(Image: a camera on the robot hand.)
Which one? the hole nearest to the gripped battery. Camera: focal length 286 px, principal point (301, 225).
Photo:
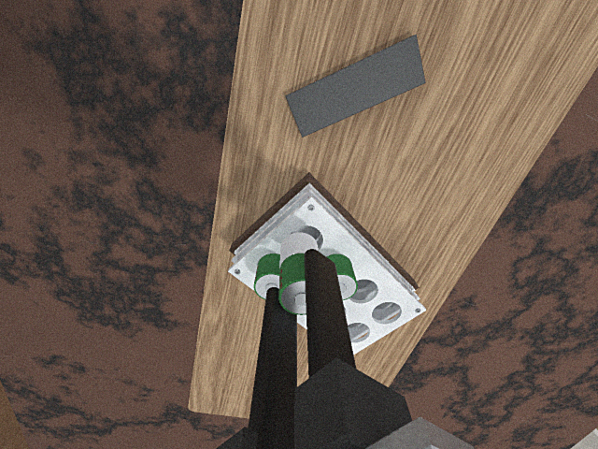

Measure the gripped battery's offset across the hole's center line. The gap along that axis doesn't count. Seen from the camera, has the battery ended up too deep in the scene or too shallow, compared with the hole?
Too shallow
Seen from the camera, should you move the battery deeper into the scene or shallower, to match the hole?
Deeper
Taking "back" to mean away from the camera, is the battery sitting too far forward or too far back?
too far forward
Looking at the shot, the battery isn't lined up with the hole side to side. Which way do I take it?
Right
